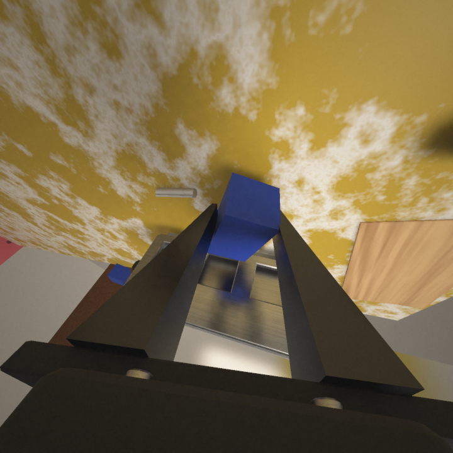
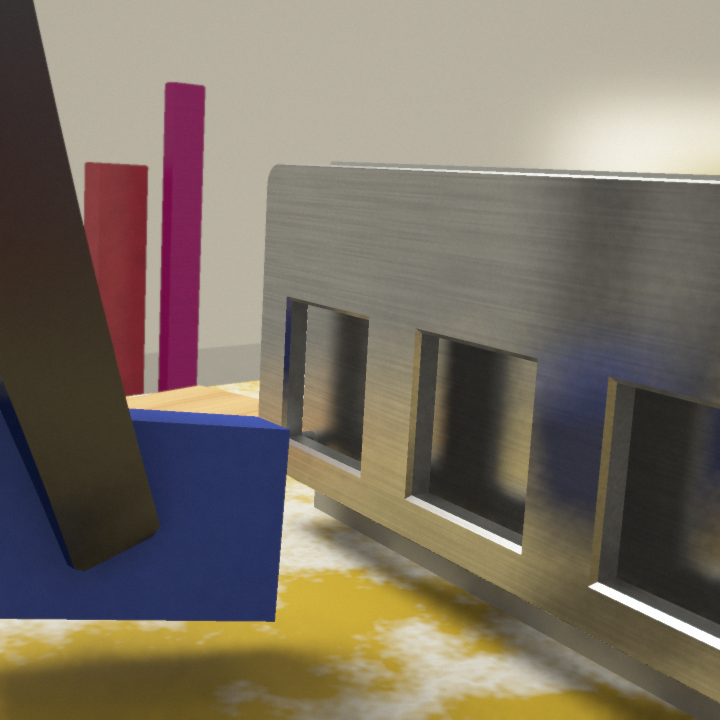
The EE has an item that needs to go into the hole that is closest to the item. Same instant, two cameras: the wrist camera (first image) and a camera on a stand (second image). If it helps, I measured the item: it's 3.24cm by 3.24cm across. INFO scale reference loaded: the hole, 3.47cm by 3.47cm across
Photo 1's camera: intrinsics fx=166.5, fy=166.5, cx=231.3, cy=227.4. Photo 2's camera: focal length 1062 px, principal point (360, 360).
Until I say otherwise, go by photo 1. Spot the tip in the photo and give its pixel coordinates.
(228, 239)
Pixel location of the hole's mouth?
(218, 270)
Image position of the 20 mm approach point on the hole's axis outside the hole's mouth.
(217, 261)
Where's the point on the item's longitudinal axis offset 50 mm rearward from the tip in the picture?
(251, 206)
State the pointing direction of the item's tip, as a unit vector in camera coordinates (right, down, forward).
[-0.29, 0.47, 0.83]
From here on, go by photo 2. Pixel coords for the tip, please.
(265, 510)
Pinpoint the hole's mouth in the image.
(465, 434)
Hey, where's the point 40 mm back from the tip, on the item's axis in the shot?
(36, 502)
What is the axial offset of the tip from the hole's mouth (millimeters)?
39.5 mm
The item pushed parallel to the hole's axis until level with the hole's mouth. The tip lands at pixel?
(436, 486)
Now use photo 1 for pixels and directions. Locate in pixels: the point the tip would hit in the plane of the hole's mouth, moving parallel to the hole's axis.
(229, 261)
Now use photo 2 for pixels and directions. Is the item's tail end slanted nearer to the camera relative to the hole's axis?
No
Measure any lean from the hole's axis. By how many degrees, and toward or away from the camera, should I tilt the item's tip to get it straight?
17 degrees, away from the camera.
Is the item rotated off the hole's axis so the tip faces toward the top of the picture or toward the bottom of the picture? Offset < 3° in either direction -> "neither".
Down
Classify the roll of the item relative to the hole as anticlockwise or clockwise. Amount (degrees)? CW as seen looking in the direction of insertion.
Anticlockwise, 9°
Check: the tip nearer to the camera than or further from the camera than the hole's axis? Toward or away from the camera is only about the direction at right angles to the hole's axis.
Further
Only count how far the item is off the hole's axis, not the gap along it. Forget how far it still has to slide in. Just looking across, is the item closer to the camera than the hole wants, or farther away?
farther away
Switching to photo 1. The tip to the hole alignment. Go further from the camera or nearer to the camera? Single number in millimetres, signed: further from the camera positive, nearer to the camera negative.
-8.9
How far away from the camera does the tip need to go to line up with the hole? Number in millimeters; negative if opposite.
-8.9
